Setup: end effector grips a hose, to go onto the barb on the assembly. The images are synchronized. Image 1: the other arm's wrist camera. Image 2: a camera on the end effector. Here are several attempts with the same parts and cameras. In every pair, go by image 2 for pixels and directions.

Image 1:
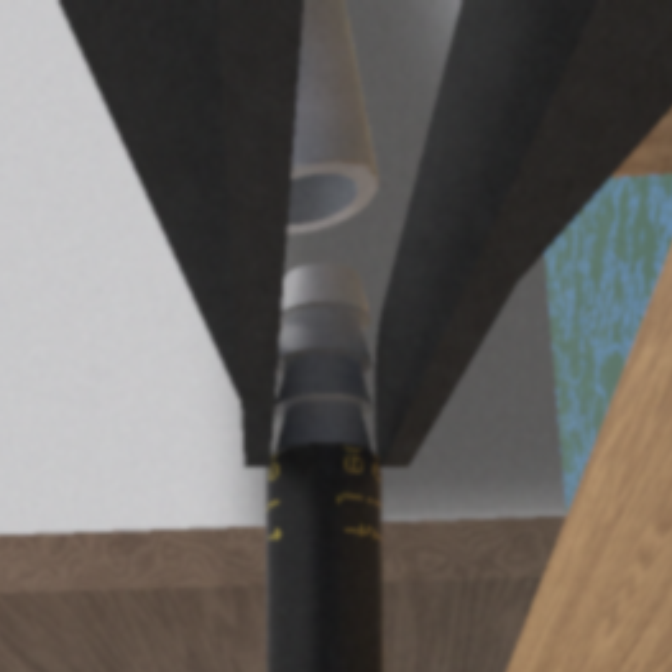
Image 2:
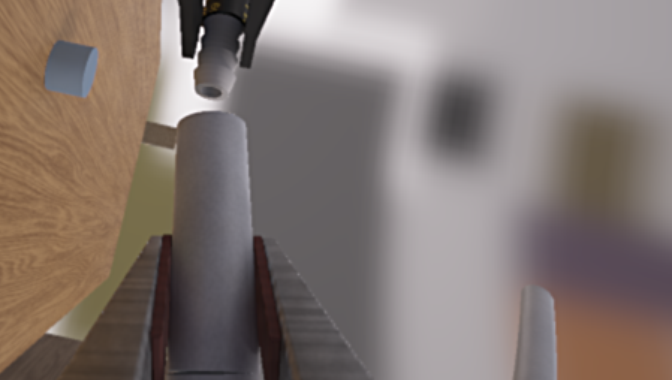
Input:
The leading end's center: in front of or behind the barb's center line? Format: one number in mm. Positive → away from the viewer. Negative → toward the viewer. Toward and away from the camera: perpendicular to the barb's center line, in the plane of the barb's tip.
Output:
-1
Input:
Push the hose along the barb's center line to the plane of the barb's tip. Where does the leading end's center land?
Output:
(217, 91)

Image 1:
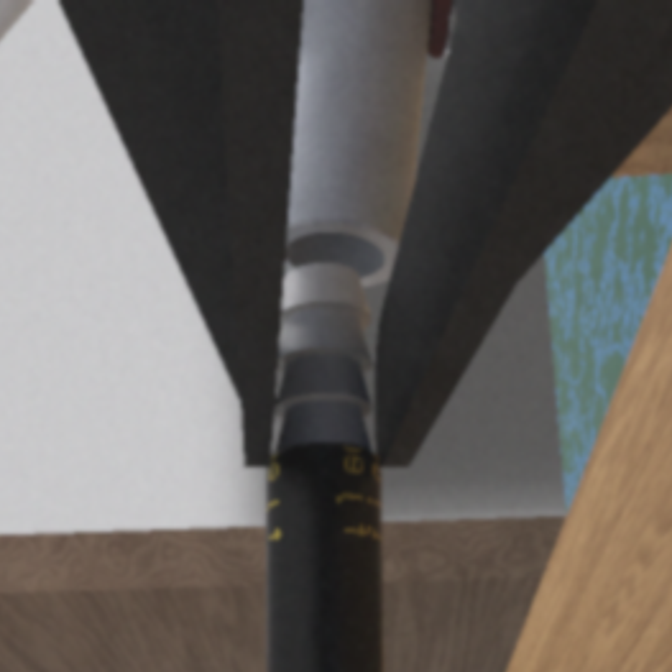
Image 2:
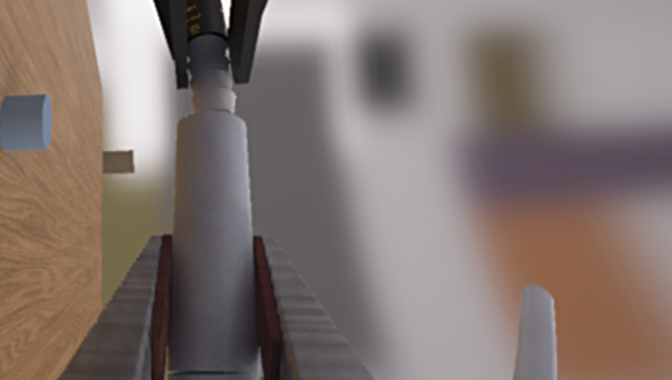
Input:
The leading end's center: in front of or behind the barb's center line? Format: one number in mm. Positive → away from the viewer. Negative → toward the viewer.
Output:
-1
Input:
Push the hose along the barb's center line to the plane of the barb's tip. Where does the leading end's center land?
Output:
(209, 116)

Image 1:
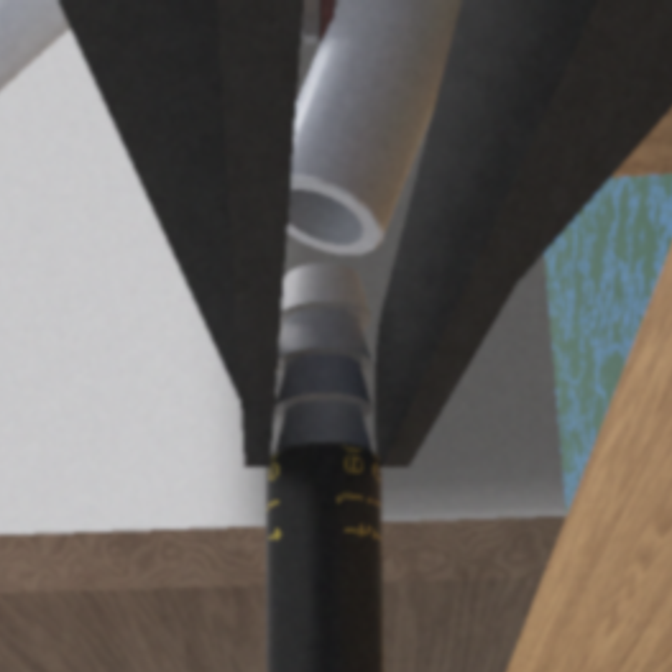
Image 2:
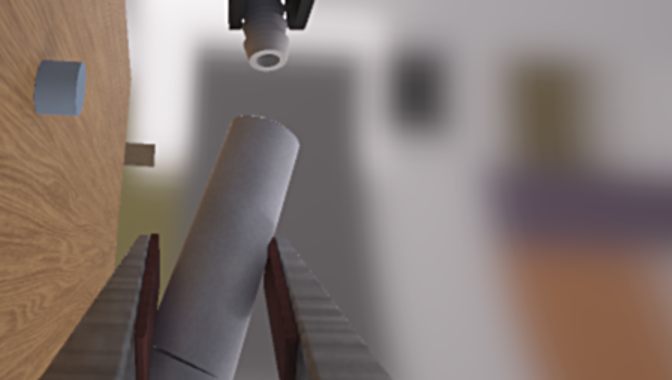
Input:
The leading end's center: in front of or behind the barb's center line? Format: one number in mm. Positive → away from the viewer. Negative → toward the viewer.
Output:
10
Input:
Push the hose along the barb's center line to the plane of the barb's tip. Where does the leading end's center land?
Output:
(260, 85)
